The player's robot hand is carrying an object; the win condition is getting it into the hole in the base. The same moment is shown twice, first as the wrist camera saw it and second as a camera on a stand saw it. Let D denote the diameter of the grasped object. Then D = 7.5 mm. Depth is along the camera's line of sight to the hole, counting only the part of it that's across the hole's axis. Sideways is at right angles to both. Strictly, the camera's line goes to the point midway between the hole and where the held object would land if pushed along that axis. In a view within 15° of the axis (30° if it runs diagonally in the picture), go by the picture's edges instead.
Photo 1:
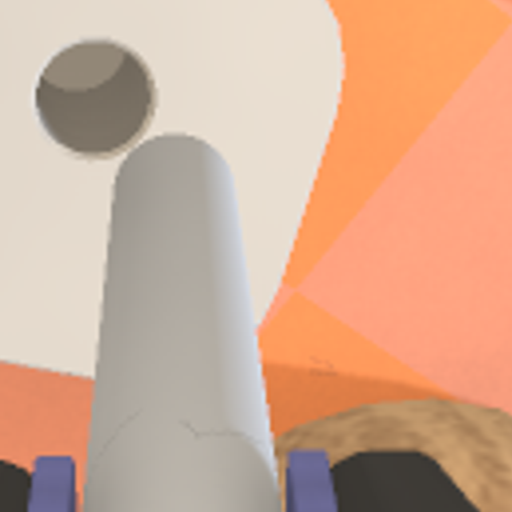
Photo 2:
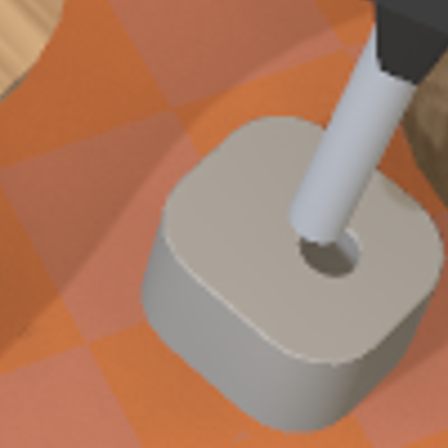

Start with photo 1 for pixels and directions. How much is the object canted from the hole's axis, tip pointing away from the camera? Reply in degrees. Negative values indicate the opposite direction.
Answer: 4
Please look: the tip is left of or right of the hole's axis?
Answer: right
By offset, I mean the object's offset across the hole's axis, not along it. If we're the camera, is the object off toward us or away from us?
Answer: away from us
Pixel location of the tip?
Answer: (174, 193)
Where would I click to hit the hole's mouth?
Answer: (93, 100)
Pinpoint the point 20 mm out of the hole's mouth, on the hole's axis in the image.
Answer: (123, 207)
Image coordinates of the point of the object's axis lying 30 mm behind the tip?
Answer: (179, 411)
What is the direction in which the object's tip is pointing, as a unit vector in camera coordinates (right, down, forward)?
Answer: [0.01, -0.41, 0.91]
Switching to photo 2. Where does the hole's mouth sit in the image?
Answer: (331, 248)
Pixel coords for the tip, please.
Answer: (316, 219)
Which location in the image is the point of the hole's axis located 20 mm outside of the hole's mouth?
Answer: (361, 170)
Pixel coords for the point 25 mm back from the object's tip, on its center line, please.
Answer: (372, 103)
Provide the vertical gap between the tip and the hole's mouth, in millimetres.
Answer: 11 mm
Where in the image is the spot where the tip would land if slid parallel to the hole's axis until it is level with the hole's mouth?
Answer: (300, 261)
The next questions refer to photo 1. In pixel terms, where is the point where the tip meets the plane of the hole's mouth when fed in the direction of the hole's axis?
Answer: (152, 136)
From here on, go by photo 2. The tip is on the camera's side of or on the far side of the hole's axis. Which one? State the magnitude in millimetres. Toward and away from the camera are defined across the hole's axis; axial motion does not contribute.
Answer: camera's side, 4 mm
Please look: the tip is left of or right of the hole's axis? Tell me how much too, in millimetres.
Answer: left, 3 mm
